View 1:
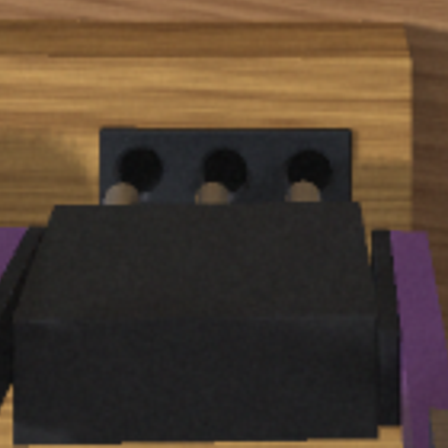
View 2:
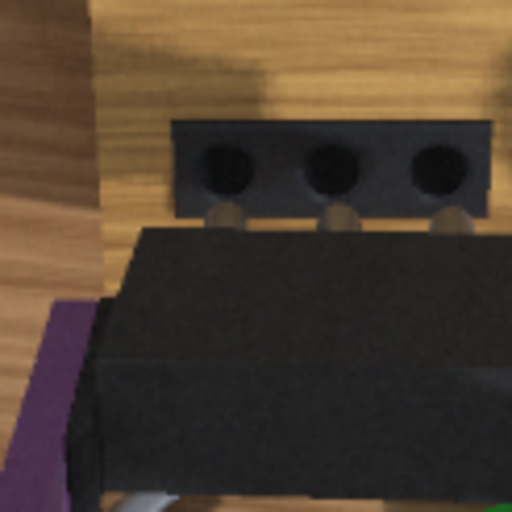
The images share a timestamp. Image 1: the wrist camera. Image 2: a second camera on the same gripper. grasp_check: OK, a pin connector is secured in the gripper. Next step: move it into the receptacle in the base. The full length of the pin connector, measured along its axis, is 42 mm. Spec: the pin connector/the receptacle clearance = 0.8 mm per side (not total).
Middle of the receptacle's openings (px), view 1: (224, 173)
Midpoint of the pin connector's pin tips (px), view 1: (212, 199)
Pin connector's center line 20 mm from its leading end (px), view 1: (205, 274)
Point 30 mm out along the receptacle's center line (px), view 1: (204, 270)
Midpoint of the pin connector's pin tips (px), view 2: (339, 224)
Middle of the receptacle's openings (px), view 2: (331, 174)
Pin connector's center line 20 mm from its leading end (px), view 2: (330, 311)
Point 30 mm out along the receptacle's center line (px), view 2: (333, 305)
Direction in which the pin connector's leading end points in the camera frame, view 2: [0.05, -0.33, 0.94]
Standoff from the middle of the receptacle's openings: 11.1 mm
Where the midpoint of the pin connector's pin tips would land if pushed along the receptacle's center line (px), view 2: (338, 180)
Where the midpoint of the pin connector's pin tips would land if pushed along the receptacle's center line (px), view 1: (219, 168)

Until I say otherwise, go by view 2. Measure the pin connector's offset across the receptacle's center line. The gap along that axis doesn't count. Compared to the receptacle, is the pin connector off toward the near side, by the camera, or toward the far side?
Toward the far side, 0.8 mm.

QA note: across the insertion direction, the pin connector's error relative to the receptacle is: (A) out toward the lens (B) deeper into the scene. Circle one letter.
B

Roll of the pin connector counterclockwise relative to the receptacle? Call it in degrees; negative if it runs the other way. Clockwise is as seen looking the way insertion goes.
0

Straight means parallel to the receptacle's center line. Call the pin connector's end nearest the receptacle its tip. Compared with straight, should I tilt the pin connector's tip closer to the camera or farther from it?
Closer to the camera.

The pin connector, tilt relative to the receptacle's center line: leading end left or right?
Right

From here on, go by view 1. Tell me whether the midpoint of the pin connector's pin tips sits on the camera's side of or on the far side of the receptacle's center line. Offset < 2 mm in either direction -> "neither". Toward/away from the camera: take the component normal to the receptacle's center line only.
neither

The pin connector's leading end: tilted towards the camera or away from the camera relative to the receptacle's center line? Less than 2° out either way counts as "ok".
ok

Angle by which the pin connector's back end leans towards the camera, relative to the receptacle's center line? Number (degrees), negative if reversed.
-1
